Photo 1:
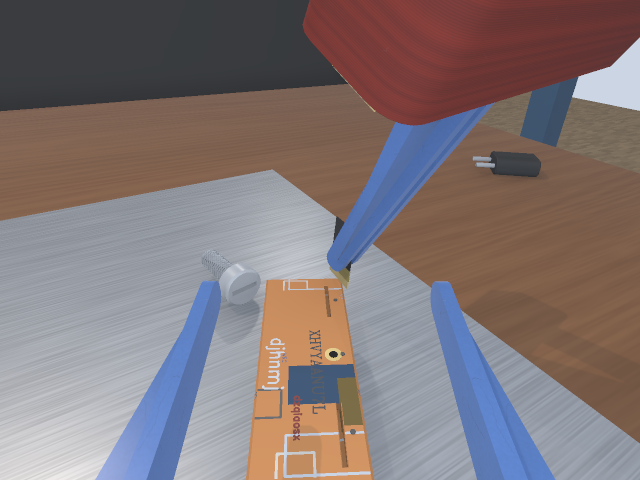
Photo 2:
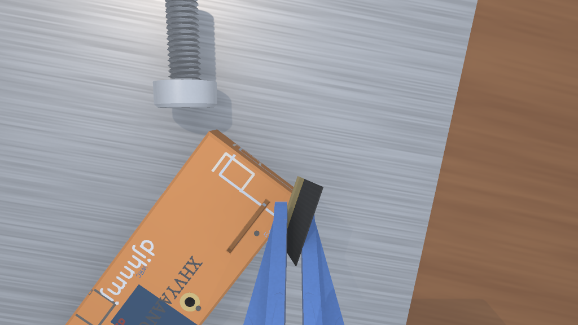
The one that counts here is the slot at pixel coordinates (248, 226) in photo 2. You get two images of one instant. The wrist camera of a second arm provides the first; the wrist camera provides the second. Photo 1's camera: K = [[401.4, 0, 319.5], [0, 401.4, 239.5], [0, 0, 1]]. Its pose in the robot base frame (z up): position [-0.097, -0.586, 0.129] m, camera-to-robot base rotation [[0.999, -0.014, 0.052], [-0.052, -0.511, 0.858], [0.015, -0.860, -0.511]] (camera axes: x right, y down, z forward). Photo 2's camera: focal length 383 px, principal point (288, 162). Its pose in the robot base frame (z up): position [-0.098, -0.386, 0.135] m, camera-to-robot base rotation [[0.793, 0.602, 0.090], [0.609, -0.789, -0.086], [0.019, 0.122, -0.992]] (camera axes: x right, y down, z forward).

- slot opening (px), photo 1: (327, 300)
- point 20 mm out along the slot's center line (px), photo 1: (328, 268)

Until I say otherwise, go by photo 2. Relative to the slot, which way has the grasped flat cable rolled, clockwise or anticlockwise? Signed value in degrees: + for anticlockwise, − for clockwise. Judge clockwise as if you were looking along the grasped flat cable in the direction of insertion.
18

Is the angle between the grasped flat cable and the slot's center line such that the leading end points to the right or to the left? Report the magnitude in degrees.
left, 9°
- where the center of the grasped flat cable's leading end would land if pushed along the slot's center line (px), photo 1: (338, 282)
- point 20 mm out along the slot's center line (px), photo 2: (242, 245)

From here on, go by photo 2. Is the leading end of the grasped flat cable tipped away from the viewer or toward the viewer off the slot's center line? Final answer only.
away
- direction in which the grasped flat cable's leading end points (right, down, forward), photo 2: [-0.19, -0.06, 0.98]
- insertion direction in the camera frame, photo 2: [-0.02, -0.12, 0.99]

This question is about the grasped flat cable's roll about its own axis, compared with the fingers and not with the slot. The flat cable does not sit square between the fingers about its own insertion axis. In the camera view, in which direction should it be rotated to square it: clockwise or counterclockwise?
Counterclockwise

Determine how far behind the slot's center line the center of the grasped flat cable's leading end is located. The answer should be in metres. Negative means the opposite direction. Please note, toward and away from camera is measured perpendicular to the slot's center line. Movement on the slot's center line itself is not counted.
-0.0100

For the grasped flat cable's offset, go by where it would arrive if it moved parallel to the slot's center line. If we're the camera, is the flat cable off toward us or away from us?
toward us
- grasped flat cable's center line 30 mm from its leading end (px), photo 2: (307, 224)
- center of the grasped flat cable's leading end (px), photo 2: (287, 206)
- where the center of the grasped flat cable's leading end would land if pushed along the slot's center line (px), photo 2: (287, 205)

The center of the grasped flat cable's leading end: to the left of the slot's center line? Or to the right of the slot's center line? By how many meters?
right, 0.0134 m

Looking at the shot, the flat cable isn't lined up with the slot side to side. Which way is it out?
Right
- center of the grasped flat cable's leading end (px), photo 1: (338, 278)

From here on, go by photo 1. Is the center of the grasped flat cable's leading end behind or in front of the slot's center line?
behind
